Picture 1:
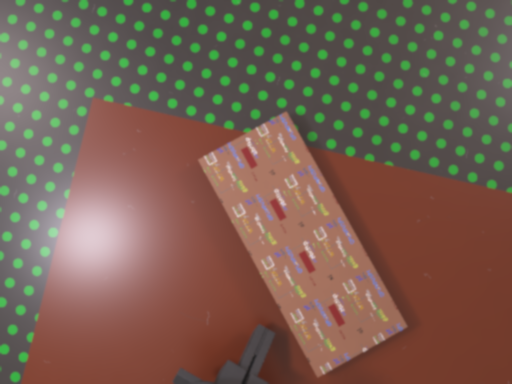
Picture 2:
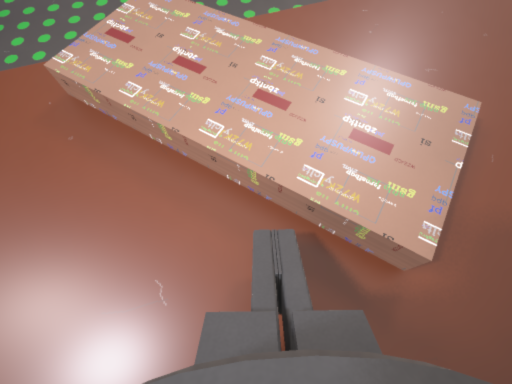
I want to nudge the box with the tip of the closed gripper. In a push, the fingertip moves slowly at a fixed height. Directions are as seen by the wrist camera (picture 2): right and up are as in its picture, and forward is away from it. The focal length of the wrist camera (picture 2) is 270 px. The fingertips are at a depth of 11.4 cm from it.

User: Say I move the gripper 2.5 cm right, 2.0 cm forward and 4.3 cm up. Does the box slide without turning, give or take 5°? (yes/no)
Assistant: no
